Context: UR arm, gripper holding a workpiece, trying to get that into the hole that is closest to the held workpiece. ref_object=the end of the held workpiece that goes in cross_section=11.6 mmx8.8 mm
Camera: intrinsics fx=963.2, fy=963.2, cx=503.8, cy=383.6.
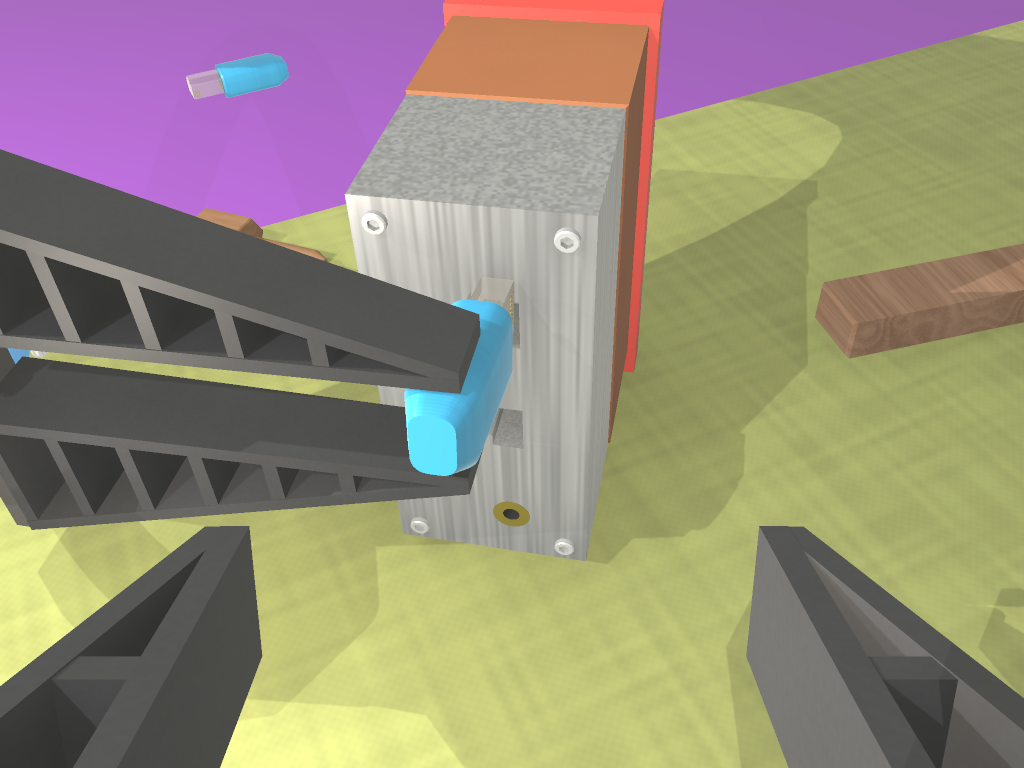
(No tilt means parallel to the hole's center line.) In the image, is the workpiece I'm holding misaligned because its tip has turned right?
Yes
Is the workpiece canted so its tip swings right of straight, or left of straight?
Right
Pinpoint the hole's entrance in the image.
[502, 324]
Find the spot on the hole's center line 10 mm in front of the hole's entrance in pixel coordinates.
[491, 355]
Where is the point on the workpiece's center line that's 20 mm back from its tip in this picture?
[473, 356]
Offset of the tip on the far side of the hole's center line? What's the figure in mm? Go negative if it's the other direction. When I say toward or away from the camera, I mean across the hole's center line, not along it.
-6.7
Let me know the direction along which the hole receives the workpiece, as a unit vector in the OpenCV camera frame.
[0.21, -0.67, 0.71]
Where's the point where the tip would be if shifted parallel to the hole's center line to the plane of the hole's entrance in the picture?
[500, 297]
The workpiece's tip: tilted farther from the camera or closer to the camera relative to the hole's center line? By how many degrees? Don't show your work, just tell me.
8° farther
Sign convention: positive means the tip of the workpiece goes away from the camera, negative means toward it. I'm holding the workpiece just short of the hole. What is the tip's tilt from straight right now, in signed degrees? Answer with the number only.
8
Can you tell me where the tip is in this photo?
[498, 303]
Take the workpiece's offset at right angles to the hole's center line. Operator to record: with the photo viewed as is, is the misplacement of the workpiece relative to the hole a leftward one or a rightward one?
Leftward
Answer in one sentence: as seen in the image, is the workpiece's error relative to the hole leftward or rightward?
Its error is leftward.
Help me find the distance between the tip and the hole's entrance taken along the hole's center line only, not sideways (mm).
2.1
